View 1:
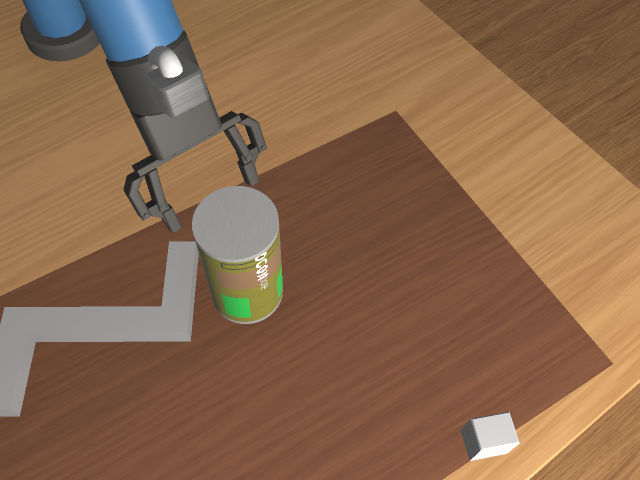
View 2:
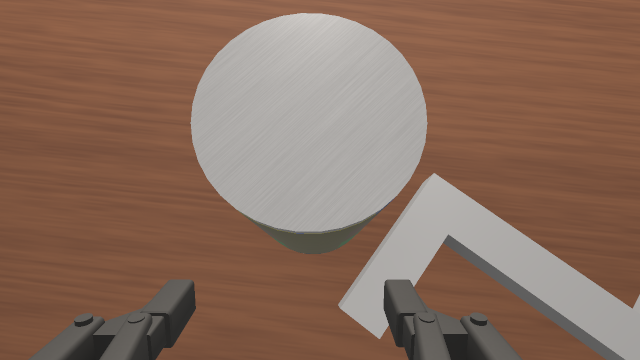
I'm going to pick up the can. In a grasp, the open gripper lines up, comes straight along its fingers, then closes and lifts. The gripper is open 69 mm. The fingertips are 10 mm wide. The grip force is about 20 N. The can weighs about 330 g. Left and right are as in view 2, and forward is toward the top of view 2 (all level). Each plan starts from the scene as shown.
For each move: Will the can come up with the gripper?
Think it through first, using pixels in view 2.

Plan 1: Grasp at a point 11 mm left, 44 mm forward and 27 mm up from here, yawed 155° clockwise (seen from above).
Open fingertips: [149, 203] and [346, 117]
Their height above the table: 103 mm
Way in: a finger hits the can at [354, 40].
Answer: No

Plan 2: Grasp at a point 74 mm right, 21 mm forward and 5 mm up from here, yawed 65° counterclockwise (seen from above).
Open fingertips: [460, 327] and [518, 155]
Their height above the table: 82 mm
Way in: clear.
Between the pads: nothing. They close 40 mm to the side of it.
Answer: No
